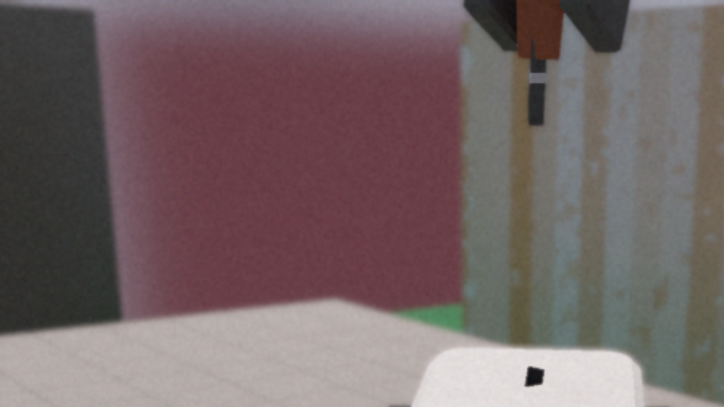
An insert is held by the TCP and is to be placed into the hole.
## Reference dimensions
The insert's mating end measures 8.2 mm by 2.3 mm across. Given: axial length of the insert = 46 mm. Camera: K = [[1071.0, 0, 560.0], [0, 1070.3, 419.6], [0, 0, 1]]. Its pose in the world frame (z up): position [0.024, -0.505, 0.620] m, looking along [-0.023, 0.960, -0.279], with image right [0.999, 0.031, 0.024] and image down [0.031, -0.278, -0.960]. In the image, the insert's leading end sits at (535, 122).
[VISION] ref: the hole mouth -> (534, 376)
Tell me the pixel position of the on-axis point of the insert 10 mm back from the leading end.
(538, 48)
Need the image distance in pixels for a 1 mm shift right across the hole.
6.5
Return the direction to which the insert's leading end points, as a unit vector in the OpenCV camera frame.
[-0.05, 0.92, 0.39]
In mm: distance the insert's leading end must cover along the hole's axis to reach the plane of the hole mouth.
38 mm
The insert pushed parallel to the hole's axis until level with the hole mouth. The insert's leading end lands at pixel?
(534, 368)
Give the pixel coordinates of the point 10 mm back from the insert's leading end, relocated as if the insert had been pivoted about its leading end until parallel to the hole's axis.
(535, 48)
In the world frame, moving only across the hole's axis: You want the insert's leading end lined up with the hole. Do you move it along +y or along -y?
-y
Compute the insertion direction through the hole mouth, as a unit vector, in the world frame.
[0.01, 0.14, -0.99]
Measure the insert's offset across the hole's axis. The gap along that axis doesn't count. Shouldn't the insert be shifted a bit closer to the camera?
Yes
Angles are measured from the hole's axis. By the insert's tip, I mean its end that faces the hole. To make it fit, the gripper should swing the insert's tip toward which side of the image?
Right
